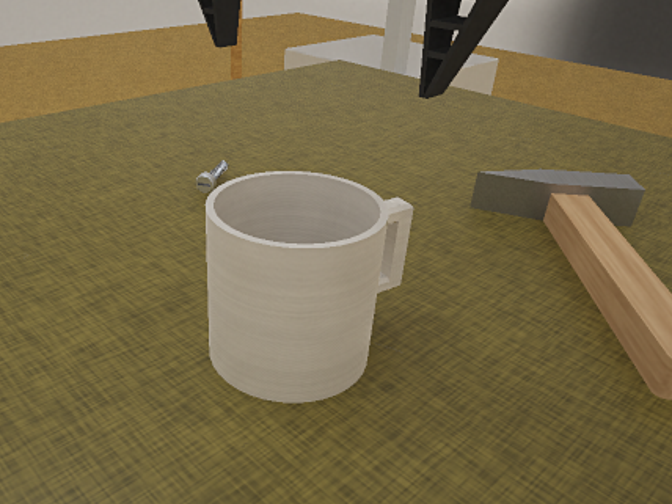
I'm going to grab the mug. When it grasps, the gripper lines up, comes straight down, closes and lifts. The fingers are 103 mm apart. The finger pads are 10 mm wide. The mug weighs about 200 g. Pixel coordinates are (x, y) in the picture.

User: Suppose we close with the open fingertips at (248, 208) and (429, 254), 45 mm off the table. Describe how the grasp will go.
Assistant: It's held firmly, and lifts cleanly.
